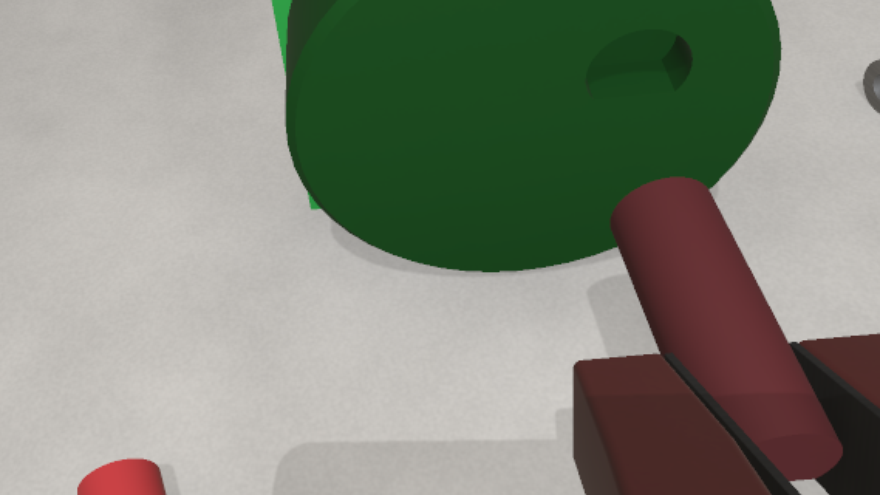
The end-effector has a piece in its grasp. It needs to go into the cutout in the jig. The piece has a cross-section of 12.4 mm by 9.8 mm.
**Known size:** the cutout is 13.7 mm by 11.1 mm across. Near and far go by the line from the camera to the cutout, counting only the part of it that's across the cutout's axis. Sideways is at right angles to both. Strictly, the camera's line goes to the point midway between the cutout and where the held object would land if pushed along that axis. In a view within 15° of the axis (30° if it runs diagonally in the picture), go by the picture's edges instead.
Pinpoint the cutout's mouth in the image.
(638, 71)

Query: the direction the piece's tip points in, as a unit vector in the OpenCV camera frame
[-0.07, -0.72, 0.69]

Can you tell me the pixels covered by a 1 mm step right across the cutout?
8.1

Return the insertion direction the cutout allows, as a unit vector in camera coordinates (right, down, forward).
[-0.01, -0.74, 0.67]

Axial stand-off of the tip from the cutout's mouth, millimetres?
18.8 mm

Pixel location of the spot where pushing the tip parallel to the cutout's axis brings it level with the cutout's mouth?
(624, 111)

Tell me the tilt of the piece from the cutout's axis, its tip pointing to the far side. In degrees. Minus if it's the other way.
0

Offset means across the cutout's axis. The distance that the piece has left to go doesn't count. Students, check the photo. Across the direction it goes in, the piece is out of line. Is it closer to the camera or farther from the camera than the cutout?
Farther

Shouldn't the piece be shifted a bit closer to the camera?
Yes

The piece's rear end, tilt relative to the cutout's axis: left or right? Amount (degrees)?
4 degrees right

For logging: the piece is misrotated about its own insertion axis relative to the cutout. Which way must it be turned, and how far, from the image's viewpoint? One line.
counterclockwise 4 degrees

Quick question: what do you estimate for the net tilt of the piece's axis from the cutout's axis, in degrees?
4
